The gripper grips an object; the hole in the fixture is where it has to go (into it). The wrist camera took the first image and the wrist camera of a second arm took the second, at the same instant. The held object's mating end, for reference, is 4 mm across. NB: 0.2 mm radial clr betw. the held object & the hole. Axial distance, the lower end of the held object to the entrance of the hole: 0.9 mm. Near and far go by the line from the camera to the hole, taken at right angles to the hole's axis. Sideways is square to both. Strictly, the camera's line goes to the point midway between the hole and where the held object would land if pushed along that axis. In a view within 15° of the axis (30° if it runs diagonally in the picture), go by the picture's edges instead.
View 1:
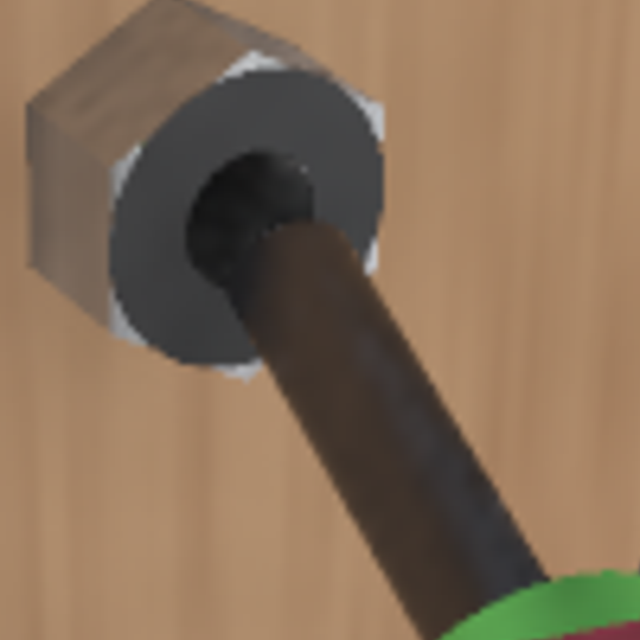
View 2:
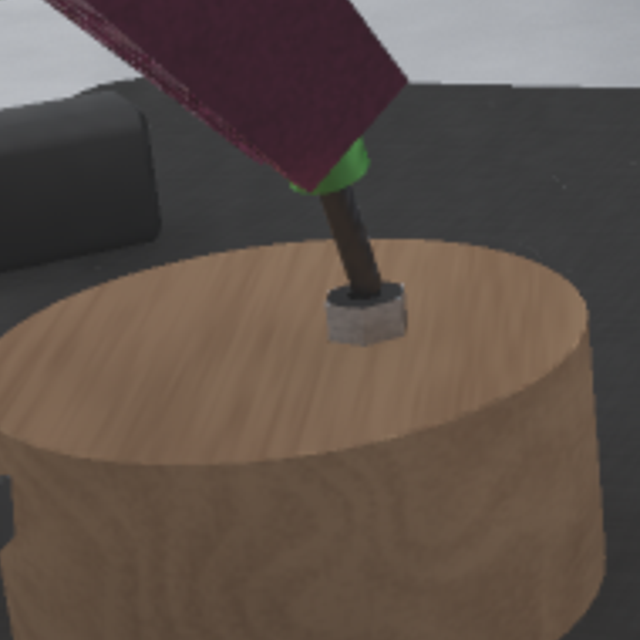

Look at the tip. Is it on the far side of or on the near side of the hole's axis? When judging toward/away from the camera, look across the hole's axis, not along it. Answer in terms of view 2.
Near side

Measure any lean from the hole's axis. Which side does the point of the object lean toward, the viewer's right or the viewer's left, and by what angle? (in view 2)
The viewer's right, 10°

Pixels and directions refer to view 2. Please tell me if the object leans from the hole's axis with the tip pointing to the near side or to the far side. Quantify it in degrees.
15° to the far side

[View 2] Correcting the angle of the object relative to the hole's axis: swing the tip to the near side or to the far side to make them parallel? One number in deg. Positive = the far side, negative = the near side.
-15
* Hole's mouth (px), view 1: (249,220)
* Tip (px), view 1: (281,258)
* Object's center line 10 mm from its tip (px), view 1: (417,492)
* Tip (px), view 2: (368,289)
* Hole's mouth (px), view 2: (365,294)
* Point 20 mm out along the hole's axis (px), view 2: (348,140)
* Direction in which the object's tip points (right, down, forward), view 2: [0.15, 0.81, 0.57]
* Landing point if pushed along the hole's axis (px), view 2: (369,296)
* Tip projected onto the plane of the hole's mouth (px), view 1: (265,246)

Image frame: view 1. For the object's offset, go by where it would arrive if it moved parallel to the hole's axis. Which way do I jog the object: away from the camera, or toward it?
toward
